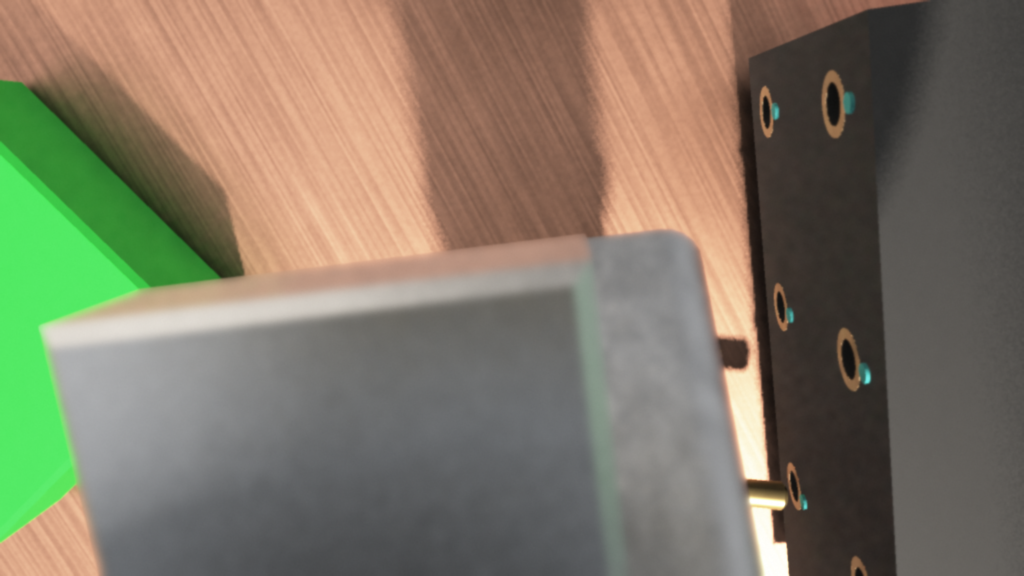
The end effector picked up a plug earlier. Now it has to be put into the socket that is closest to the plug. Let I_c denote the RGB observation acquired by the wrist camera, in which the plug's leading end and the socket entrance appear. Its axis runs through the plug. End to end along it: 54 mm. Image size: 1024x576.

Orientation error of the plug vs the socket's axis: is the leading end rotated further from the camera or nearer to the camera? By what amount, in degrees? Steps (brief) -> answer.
If it were straight, the plug would be seen about 78° from end-on
It's seen about 73° from end-on
Its tail end leans 78 - 73 = 5° nearer to the camera, so its leading end points further from the camera
Answer: 5 deg further

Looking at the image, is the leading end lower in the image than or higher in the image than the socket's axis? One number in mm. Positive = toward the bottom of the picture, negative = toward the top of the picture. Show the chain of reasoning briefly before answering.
Leading end at (785, 496), socket at (794, 486)
Gap along the axis ≈ 1.5 mm
Pushed straight in, it lands at (795, 495)
Its miss has a component of 9.1 px toward the bottom of the picture
Scale that way ≈ 7.25 px/mm
Offset = 9.1 / 7.25 = 1.3 mm
Answer: 1.3

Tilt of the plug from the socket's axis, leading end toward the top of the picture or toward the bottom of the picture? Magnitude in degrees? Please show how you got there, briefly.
Leading end at (785, 496)
10 mm back along its center line: (715, 489)
If it were straight, that would be at (714, 502)
The difference has a component of 13.4 px toward the top of the picture
At about 7.19 px/mm, that's 13.4 / 7.19 = 1.9 mm
Its tail end leans asin(1.9 / 10) = 11° that way, so its leading end points toward the bottom of the picture
Answer: 11 deg down

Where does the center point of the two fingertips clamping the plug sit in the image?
(553, 459)

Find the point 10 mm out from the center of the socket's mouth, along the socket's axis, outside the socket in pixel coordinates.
(724, 492)
